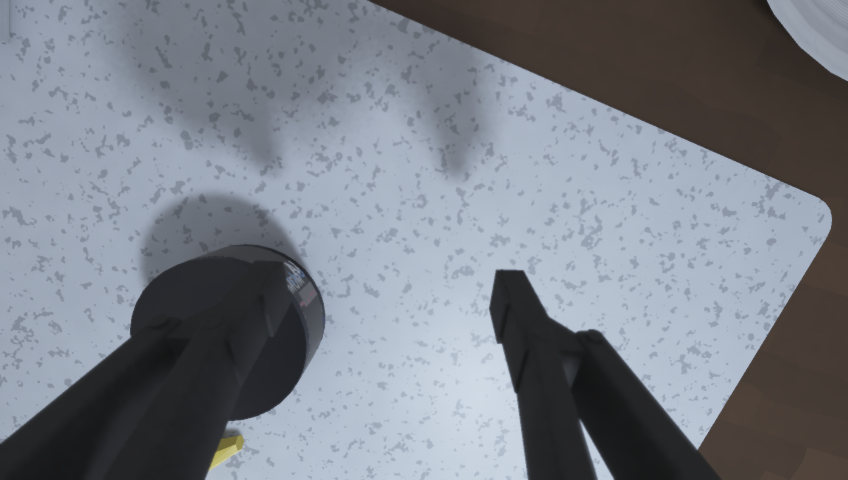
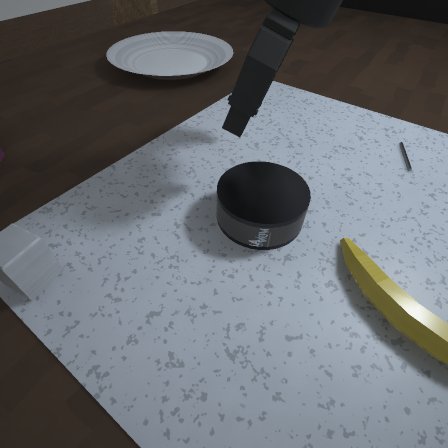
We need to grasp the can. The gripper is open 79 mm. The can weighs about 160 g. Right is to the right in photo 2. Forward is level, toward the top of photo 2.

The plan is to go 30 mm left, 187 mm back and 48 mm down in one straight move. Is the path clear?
No
